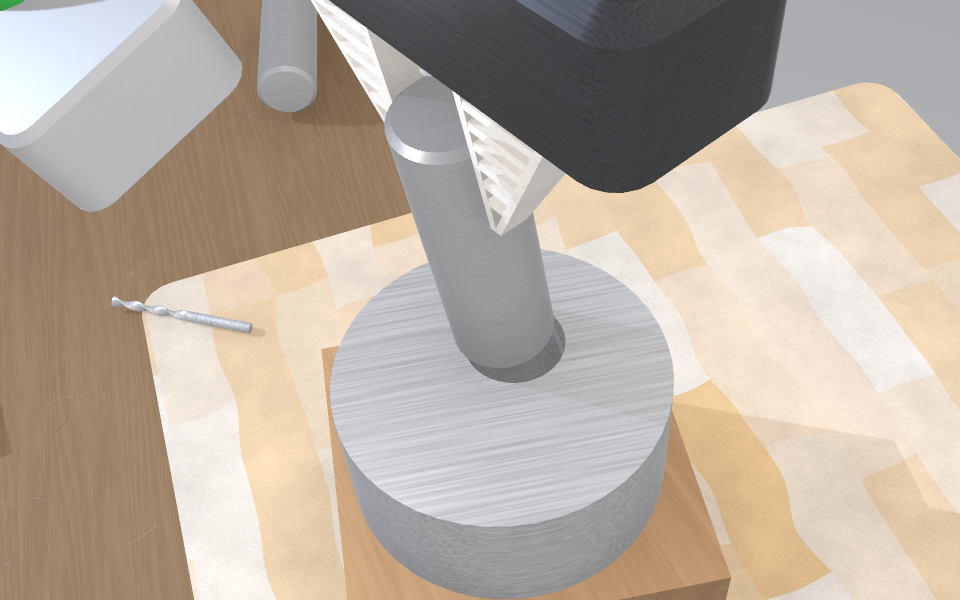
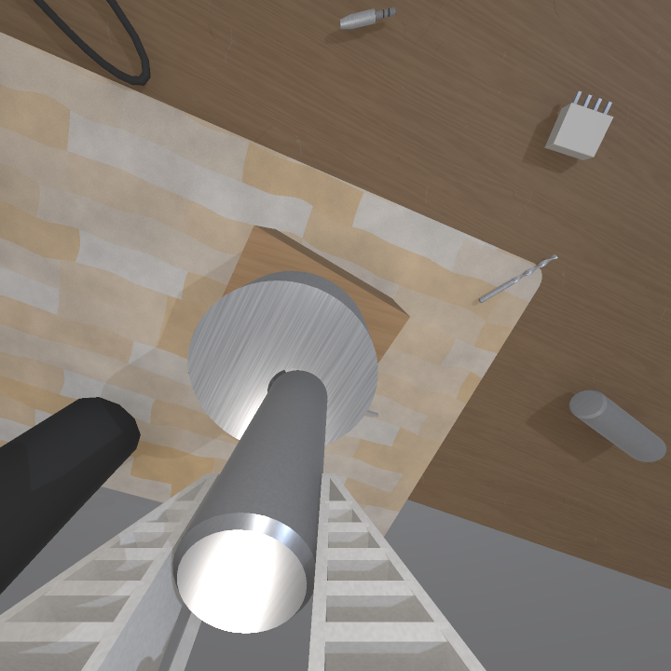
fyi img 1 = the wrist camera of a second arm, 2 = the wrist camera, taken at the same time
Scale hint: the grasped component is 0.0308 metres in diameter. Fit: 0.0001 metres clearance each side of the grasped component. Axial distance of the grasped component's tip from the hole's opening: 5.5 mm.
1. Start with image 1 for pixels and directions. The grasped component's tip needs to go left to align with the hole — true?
no

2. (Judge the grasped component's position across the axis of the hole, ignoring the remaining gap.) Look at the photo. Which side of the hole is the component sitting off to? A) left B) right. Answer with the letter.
A

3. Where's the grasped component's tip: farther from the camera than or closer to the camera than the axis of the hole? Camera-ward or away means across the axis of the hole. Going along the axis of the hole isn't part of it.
farther

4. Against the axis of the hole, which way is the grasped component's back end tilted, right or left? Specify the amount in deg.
6° left

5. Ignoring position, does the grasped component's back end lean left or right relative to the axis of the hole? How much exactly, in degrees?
6° left

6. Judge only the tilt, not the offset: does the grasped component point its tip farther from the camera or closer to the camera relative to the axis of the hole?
farther

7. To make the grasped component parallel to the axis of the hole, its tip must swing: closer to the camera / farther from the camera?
closer

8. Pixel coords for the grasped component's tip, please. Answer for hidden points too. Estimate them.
(504, 328)

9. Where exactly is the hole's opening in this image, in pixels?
(514, 341)

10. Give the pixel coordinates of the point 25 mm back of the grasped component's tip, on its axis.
(491, 279)

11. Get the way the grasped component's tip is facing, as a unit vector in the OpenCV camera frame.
[0.16, 0.57, 0.80]

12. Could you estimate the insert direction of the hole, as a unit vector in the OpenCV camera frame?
[0.06, 0.64, 0.76]

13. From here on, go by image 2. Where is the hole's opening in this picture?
(295, 393)

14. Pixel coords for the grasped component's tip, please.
(298, 396)

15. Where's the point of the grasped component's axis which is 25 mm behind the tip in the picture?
(291, 419)

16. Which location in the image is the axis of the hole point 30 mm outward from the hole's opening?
(286, 428)

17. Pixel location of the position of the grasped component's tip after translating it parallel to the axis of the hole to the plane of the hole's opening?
(300, 391)

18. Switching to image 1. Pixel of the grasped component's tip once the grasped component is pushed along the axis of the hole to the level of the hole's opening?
(505, 339)

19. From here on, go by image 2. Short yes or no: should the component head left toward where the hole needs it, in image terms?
Yes

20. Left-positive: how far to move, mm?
2.3 mm
